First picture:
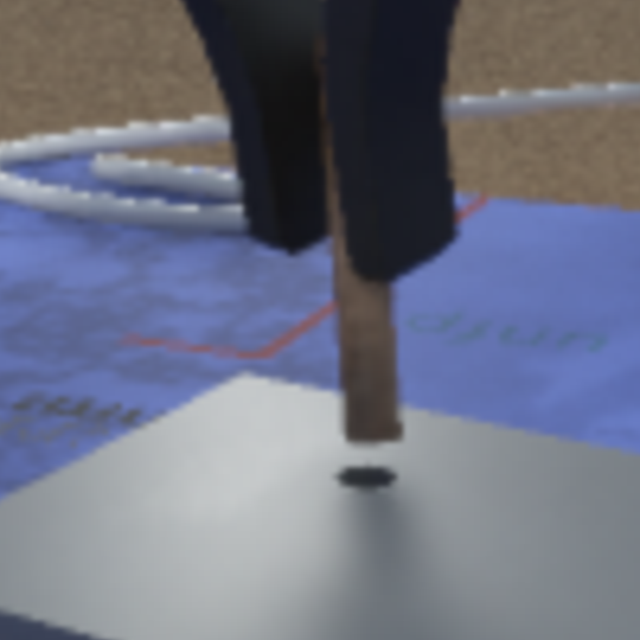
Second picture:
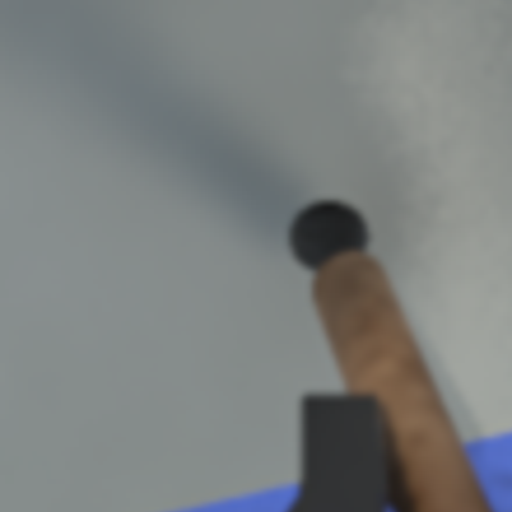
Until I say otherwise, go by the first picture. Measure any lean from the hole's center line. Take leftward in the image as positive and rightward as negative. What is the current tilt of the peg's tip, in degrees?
-4°

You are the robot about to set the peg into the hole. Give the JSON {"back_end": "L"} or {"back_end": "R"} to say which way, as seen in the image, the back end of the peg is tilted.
{"back_end": "L"}

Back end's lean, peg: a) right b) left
b

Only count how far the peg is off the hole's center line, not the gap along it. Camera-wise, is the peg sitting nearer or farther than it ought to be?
farther

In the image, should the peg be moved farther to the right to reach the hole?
No

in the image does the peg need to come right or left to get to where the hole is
left

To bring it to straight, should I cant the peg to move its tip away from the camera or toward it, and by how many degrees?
Tip away from the camera, 12°

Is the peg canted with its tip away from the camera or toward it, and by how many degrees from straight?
Tip toward the camera, 12°

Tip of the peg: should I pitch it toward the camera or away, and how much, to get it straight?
Away, 12°
